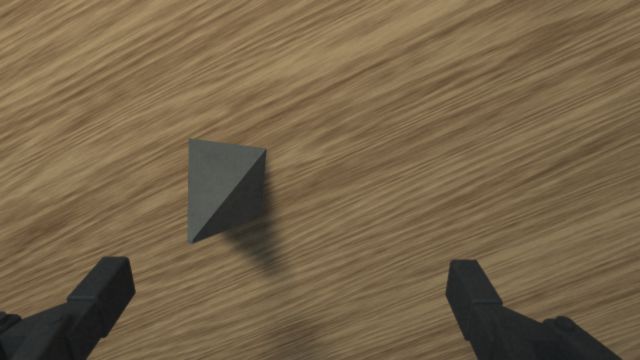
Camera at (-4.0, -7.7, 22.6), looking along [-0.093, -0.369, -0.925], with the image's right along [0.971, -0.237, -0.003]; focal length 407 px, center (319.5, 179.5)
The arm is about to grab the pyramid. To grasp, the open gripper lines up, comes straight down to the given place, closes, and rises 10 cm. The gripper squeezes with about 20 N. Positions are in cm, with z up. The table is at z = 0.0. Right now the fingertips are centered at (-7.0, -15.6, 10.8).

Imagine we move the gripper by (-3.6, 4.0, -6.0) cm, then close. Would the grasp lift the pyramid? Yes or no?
No

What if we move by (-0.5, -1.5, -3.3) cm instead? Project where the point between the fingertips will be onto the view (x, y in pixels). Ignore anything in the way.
(292, 262)

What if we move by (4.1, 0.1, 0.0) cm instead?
(406, 250)

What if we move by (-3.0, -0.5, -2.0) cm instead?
(225, 271)

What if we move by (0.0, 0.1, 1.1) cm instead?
(286, 293)

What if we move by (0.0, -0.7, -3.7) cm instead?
(300, 239)

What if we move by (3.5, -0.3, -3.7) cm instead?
(378, 213)
